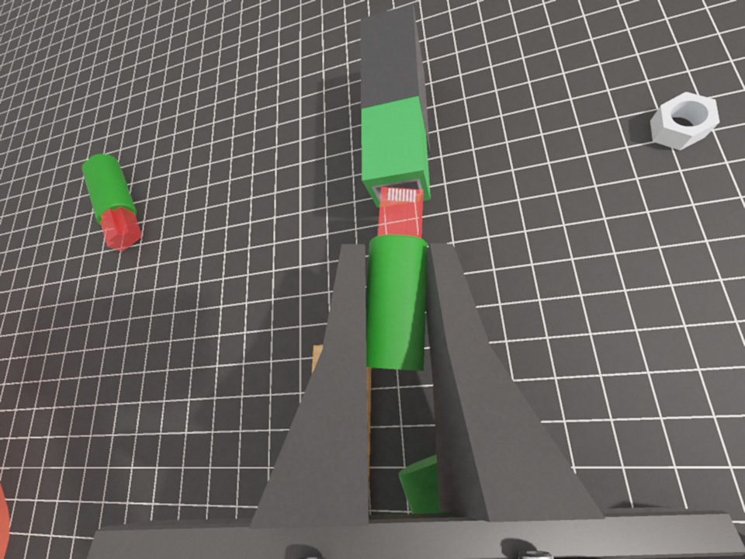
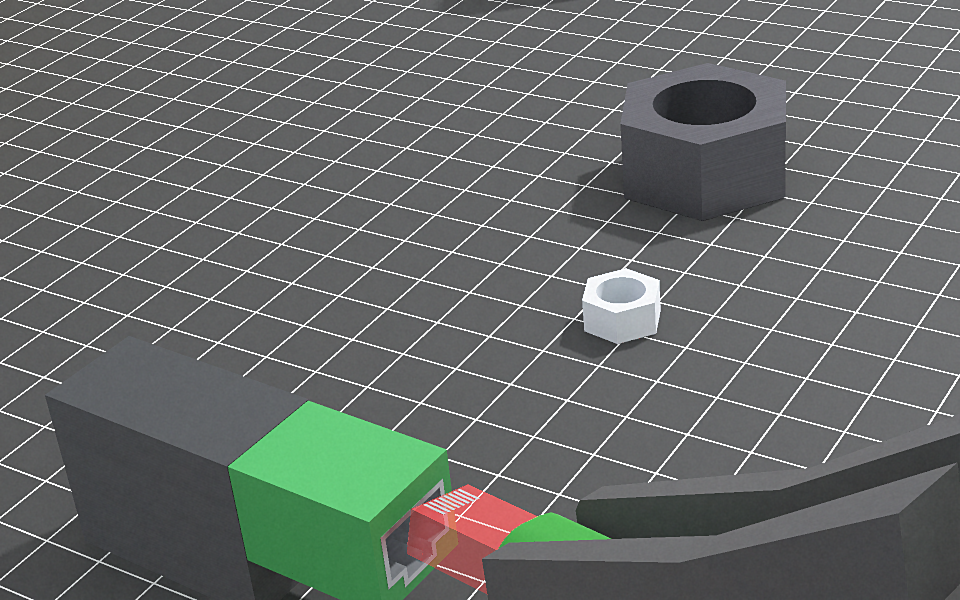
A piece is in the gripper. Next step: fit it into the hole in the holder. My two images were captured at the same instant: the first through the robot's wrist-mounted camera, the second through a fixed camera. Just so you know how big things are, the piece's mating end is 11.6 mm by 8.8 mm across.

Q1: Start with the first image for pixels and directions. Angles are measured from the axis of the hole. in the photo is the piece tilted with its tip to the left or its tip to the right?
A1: right
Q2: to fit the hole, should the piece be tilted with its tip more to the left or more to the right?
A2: left
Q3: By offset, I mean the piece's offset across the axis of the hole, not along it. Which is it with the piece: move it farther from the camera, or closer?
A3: Move it farther from the camera, 3.0 mm.
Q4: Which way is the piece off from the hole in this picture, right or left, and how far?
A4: Right, 0.8 mm
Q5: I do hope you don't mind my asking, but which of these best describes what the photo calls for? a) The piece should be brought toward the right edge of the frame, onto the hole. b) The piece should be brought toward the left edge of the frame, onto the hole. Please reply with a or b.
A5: b
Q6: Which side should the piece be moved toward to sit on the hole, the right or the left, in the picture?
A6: left
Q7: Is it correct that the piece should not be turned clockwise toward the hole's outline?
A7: Yes
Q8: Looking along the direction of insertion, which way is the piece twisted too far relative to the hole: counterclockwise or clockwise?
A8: clockwise
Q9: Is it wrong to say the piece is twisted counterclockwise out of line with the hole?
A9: Yes
